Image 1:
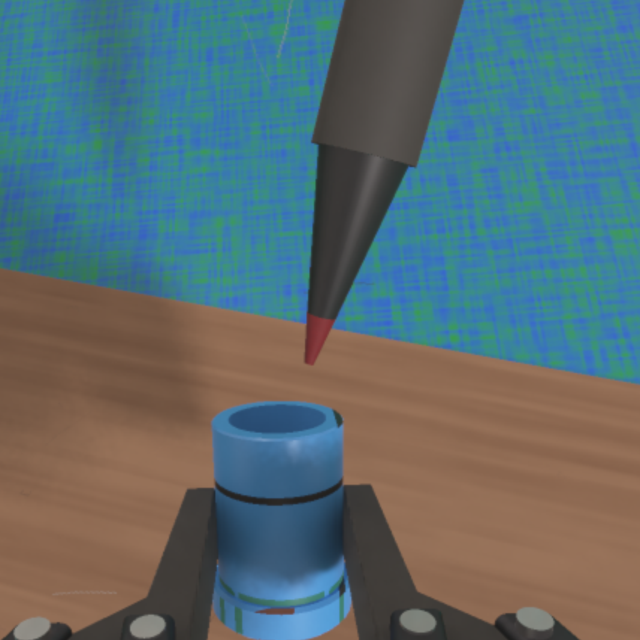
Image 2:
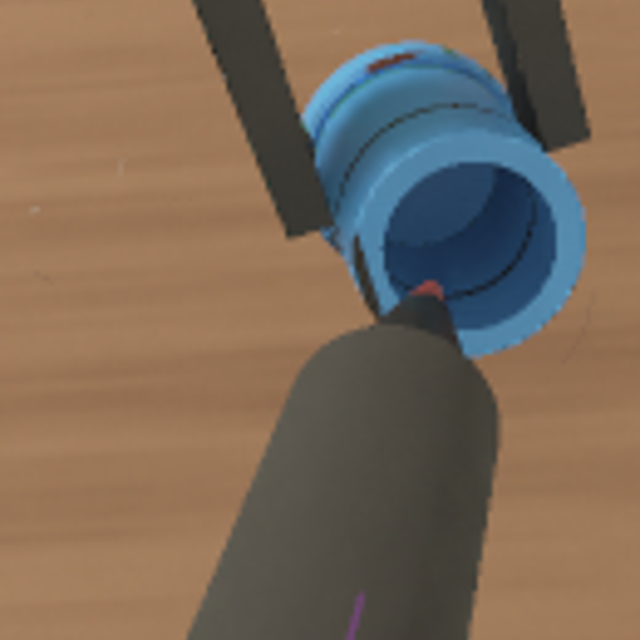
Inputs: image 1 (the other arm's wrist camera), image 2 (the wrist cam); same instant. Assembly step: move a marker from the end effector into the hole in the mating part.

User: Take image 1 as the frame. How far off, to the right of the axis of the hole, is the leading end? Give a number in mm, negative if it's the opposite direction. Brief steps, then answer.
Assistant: Leading end at (308,363), hole at (277,418)
Gap along the axis ≈ 10.9 mm
Pushed straight in, it lands at (309,418)
Its miss has a component of 32.4 px to the right
Scale that way ≈ 5.19 px/mm
Offset = 32.4 / 5.19 = 6.2 mm
So: 6.2
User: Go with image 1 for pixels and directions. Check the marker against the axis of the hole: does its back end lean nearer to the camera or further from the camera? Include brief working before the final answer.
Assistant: If it were straight, the marker would be seen about 78° from end-on
It's seen about 74° from end-on
Its back end leans 78 - 74 = 4° nearer to the camera, so its leading end points further from the camera
So: Nearer
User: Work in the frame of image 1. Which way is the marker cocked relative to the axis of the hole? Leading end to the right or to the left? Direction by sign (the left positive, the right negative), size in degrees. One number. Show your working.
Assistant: Leading end at (308,363)
50 mm back along its center line: (382,84)
If it were straight, that would be at (304,79)
The difference has a component of 75.4 px to the right
At about 5.94 px/mm, that's 75.4 / 5.94 = 12.7 mm
Its back end leans asin(12.7 / 50) = 15° that way, so its leading end points to the left
So: 15
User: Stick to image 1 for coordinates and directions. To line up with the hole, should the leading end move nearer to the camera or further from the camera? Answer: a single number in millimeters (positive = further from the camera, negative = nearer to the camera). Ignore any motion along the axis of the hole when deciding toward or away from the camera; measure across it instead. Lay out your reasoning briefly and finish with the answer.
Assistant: Image 1: leading end at (308,363), hole at (277,418)
Image 2: leading end at (430,289), hole at (470,247)
Let g be the gap along the axis, d the offset away from image 1's camera, and s the offset to the right in image 1
s ≈ 6.2 mm
In image 1 it looks 10.1 mm out along the axis: 0.96 g + 0.29 d - 0.01 s = 10.1
In image 2 it looks 1.3 mm out along the axis: 0.35 g + 0.89 d - 0.28 s = 1.3
Solving: g = 10.8 mm, d = -0.9 mm
So: 0.9
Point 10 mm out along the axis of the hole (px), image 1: (275,367)
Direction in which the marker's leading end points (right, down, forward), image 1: [-0.22, 0.93, 0.29]
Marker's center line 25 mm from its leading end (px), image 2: (407,372)
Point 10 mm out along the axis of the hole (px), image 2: (489,275)
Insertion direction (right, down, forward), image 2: [-0.08, -0.31, 0.95]
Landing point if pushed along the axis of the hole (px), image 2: (412,257)
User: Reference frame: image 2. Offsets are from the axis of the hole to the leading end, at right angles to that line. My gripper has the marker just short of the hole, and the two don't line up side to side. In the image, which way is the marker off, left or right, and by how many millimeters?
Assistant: Left, 6.2 mm
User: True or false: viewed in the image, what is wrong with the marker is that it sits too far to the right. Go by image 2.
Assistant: False
